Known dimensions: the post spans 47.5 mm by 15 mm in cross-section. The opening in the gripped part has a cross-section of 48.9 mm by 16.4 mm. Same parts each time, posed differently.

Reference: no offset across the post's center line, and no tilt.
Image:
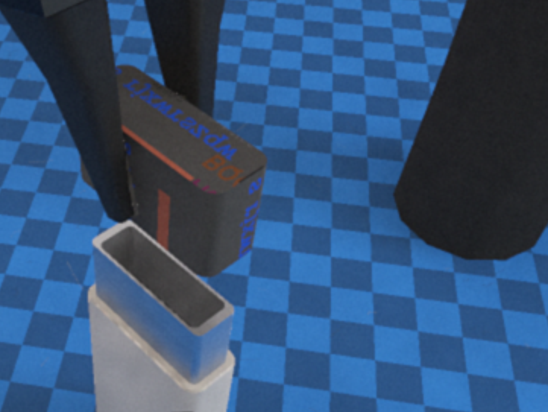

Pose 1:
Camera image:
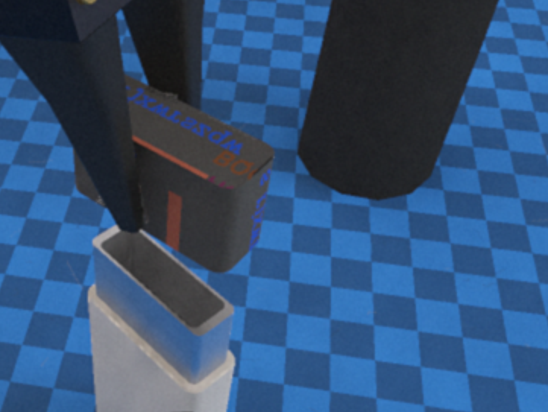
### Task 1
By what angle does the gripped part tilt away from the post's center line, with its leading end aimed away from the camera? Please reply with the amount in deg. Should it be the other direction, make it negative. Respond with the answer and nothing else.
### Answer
-1
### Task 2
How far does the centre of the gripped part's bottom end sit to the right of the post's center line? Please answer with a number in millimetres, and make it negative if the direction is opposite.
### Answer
0.3
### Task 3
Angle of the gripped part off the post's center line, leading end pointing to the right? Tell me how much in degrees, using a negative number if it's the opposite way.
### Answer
0
